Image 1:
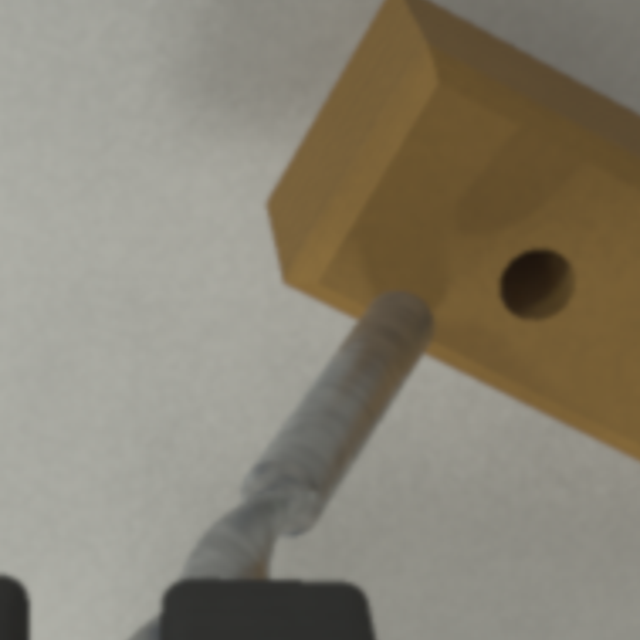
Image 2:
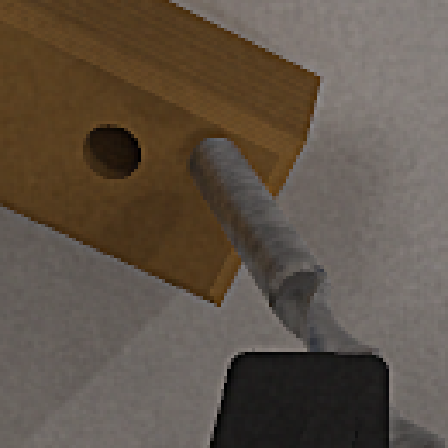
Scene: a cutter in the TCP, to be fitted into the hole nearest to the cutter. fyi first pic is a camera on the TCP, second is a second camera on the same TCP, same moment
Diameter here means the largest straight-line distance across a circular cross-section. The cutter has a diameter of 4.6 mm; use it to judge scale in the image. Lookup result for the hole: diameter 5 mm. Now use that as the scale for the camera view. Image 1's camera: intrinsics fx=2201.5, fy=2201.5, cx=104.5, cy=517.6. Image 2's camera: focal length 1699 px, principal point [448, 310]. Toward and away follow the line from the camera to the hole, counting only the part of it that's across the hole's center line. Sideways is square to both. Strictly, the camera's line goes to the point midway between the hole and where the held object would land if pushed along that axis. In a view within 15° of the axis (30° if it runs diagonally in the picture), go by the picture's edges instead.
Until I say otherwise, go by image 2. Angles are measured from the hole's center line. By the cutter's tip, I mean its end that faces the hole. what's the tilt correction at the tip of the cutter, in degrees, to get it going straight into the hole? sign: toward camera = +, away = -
+11°

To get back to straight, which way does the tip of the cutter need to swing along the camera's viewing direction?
Toward the camera

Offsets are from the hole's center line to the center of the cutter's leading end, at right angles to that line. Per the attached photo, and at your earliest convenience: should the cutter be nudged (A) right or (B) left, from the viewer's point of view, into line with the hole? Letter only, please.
B

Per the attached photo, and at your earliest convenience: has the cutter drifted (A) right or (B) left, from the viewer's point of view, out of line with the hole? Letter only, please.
A

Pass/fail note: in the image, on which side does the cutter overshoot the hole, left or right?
Right

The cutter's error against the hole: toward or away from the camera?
Toward

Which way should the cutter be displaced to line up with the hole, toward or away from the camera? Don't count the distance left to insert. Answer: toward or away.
away

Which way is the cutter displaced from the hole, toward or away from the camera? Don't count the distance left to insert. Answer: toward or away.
toward

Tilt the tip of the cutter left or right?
Right

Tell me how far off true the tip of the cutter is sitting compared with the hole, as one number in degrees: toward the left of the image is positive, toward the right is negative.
19°

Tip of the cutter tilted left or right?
Left
